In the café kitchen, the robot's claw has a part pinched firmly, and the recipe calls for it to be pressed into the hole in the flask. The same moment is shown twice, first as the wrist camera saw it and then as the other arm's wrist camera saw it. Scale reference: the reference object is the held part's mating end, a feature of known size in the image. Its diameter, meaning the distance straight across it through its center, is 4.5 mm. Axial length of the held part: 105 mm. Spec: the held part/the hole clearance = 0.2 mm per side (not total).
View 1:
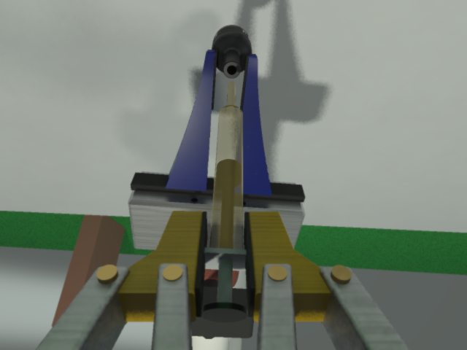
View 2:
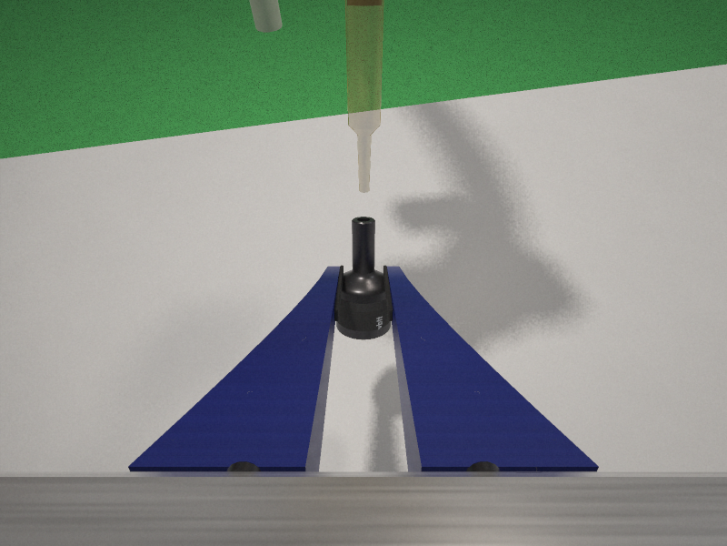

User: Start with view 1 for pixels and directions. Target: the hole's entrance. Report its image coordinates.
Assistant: (231, 70)
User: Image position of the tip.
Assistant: (231, 84)
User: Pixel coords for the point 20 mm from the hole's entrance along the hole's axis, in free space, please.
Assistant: (231, 85)
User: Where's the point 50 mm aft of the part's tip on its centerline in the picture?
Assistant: (229, 162)
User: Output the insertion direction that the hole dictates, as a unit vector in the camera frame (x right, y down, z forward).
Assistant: [-0.01, -0.60, 0.80]
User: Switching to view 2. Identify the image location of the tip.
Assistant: (364, 190)
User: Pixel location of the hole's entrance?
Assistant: (363, 219)
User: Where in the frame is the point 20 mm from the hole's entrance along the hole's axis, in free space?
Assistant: (363, 164)
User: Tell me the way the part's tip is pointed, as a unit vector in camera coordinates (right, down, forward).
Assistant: [0.00, 0.79, 0.61]
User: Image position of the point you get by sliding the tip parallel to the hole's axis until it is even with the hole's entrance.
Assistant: (364, 221)
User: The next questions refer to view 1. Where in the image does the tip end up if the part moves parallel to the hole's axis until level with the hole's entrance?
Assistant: (231, 76)
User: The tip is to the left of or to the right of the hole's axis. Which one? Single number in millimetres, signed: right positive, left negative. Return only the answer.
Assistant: 0
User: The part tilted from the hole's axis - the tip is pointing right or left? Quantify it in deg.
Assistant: Right, 1°
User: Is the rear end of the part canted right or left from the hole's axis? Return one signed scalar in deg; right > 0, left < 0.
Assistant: -1
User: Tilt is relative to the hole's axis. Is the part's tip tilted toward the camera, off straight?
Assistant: Yes.
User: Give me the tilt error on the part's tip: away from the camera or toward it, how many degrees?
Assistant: Toward the camera, 13°
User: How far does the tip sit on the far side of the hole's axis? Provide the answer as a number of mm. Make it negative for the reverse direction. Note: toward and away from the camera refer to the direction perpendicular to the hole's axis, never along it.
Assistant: +3
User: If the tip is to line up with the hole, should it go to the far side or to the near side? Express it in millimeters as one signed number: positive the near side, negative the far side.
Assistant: +3
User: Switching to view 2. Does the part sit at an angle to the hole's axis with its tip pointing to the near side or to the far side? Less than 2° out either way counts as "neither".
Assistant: Far side
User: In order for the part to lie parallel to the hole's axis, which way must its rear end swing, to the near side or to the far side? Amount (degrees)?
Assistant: Far side, 13°
